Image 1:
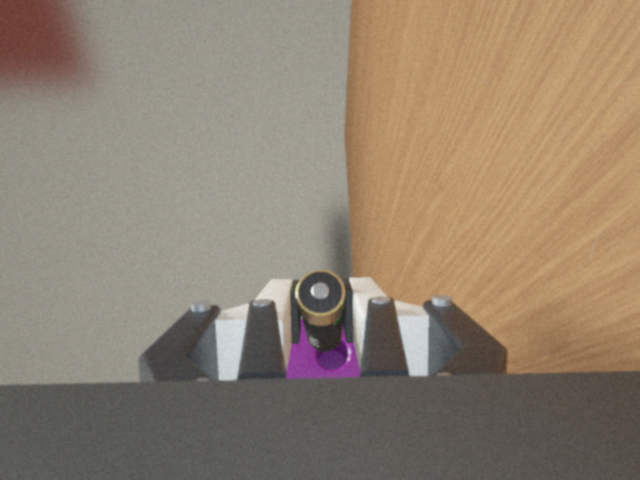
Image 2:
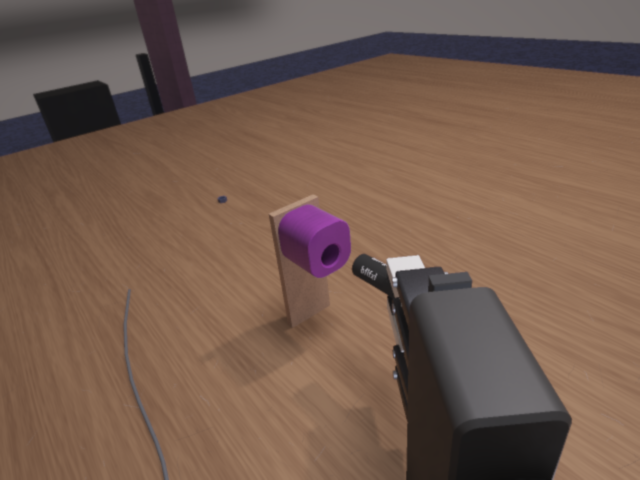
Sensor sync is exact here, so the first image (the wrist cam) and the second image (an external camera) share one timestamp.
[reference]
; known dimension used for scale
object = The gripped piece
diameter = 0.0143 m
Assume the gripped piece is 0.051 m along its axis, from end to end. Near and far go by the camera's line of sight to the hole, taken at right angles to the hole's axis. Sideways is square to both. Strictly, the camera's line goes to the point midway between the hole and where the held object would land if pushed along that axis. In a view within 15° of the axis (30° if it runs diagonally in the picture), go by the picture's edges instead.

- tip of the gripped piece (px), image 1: (324, 334)
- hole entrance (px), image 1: (332, 352)
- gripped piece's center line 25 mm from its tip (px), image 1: (322, 316)
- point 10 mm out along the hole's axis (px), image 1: (332, 347)
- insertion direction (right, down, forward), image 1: [0.02, 0.47, 0.88]
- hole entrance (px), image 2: (331, 255)
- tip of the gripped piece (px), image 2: (360, 264)
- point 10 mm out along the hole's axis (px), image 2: (341, 261)
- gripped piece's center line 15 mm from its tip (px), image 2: (378, 274)
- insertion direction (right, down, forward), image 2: [-0.61, -0.36, 0.70]
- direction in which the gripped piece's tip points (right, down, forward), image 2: [-0.61, -0.36, 0.71]
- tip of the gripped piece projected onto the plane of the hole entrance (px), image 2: (333, 249)
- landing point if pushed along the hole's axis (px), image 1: (324, 347)
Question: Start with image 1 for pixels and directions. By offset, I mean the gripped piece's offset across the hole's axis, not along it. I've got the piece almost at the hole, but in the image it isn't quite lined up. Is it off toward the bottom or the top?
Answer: top
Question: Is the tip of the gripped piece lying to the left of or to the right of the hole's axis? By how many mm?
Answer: 3 mm left
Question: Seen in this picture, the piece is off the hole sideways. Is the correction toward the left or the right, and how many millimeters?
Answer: Toward the right, 3 mm
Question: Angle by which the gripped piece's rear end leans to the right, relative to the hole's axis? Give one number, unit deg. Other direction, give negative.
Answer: -1
